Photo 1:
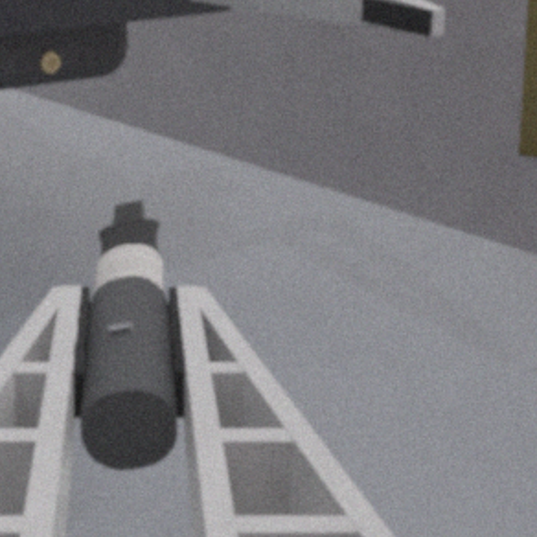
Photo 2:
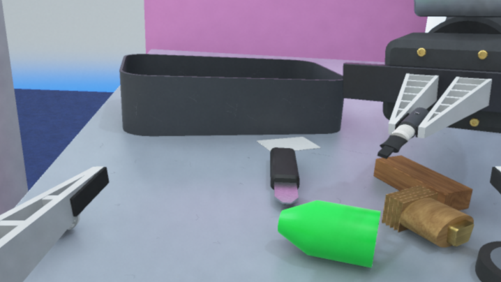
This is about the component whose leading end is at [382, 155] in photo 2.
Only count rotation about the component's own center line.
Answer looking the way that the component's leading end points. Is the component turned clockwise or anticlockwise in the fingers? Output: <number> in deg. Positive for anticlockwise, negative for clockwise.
11
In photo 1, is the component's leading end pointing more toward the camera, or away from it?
away
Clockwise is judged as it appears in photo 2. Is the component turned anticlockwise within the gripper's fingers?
no
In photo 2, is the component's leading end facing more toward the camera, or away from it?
toward
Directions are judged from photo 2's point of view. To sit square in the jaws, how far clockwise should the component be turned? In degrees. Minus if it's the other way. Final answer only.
-11
